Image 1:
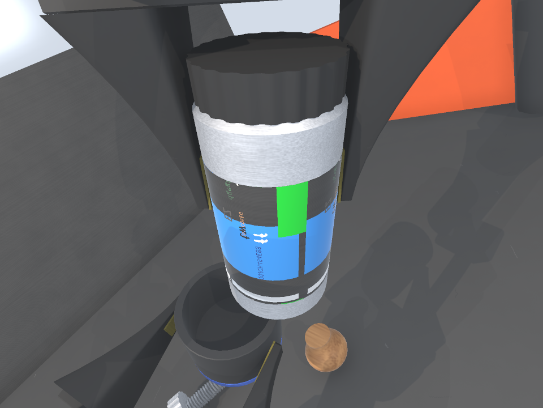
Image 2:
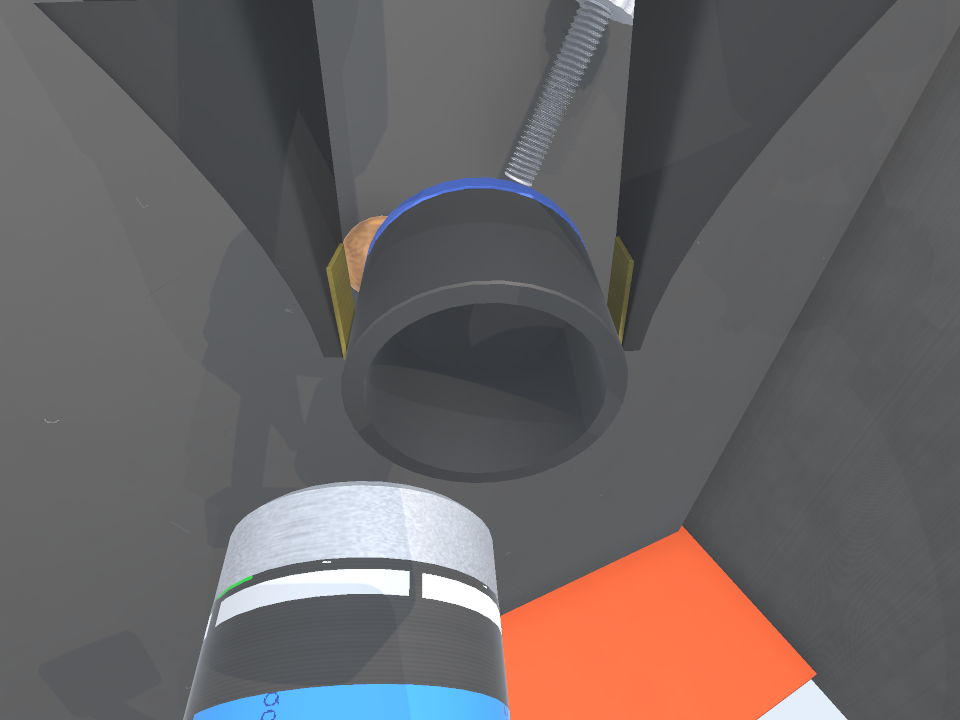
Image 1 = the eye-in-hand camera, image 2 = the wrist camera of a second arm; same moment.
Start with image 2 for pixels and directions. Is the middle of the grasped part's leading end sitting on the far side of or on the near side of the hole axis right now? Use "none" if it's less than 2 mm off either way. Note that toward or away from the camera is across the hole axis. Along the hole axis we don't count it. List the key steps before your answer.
Image 2: leading end at (366, 542), hole at (485, 400)
Image 1: leading end at (277, 277), hole at (227, 304)
Let g be the gap along the axis, d the offset away from image 2's camera, and s the offset to the right in image 2
s ≈ -21.8 mm
In image 2 it looks 24.5 mm out along the axis: 0.73 g + 0.68 d + 0.1 s = 24.5
In image 1 it looks 26.2 mm across the axis (right is positive): 0.8 d - 0.6 s = 26.2
Solving: g = 21.3 mm, d = 16.4 mm
=> far side
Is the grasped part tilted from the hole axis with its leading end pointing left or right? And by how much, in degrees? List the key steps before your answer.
Leading end at (366, 542)
20 mm back along its center line: (358, 662)
If it were straight, that would be at (352, 659)
The difference has a component of 4.6 px right
At about 6.42 px/mm, that's 4.6 / 6.42 = 0.7 mm
Its back end leans asin(0.7 / 20) = 2° that way, so its leading end points left
=> left, 2°
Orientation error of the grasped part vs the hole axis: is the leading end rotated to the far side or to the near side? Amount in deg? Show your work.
If it were straight, the grasped part would be seen about 61° from end-on
It's seen about 64° from end-on
Its back end leans 64 - 61 = 3° to the far side, so its leading end points to the near side
=> near side, 3°
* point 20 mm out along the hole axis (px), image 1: (221, 283)
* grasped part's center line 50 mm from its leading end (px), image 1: (274, 195)
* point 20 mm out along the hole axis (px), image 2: (492, 486)
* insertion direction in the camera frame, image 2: [-0.05, -0.67, 0.74]
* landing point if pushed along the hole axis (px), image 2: (377, 451)
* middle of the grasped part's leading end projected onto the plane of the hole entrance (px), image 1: (279, 299)
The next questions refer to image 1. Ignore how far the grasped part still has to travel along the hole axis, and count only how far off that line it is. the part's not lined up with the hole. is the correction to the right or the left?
to the left
